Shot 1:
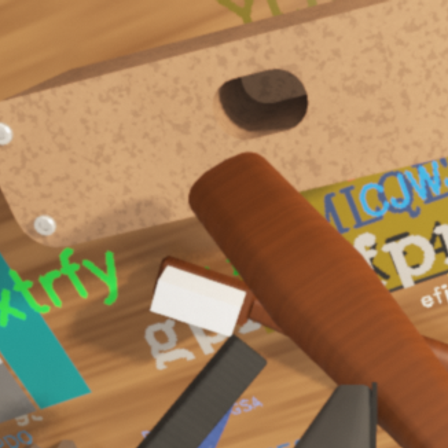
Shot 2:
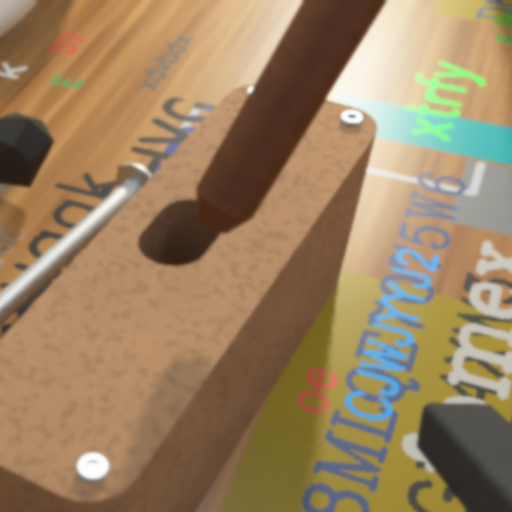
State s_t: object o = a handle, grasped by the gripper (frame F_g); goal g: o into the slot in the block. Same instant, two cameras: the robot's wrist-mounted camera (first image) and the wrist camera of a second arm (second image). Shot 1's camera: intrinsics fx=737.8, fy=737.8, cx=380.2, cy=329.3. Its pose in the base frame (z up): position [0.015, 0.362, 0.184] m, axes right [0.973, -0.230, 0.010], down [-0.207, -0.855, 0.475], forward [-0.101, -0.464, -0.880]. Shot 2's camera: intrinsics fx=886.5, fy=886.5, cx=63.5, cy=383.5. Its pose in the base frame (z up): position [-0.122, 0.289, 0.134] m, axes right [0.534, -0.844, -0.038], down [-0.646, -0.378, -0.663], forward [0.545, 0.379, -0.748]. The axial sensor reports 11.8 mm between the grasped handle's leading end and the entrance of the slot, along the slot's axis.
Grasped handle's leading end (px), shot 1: (222, 177)
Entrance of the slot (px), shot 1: (260, 105)
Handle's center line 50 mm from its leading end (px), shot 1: (347, 322)
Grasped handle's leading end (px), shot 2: (214, 219)
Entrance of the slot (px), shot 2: (182, 231)
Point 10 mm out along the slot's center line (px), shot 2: (186, 182)
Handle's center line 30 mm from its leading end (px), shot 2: (328, 28)
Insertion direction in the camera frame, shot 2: [0.04, 0.66, 0.75]
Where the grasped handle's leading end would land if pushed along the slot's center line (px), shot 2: (208, 278)
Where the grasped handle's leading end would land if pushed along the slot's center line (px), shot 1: (233, 160)

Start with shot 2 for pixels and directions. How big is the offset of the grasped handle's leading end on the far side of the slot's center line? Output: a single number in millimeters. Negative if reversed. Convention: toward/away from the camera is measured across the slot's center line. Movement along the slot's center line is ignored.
-11.4

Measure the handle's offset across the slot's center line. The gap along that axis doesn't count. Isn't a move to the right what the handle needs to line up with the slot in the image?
No

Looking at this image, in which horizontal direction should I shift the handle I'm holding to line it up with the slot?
To the left.

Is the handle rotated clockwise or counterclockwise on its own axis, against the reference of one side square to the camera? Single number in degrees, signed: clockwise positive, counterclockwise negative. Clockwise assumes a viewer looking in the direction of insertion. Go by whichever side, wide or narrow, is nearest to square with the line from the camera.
1

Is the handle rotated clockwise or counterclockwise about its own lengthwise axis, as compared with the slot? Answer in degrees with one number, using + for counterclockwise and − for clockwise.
9

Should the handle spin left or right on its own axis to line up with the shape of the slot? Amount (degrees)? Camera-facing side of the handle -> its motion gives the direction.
Left, 9 deg

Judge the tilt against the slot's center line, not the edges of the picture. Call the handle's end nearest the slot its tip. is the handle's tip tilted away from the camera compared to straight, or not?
no

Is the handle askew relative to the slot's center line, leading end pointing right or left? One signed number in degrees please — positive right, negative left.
-24

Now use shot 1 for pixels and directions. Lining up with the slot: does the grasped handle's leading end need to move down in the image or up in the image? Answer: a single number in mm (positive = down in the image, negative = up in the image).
-10.7

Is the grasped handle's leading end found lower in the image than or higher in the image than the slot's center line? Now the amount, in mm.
Lower, 10.7 mm

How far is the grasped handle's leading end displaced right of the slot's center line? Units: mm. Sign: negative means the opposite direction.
-6.2
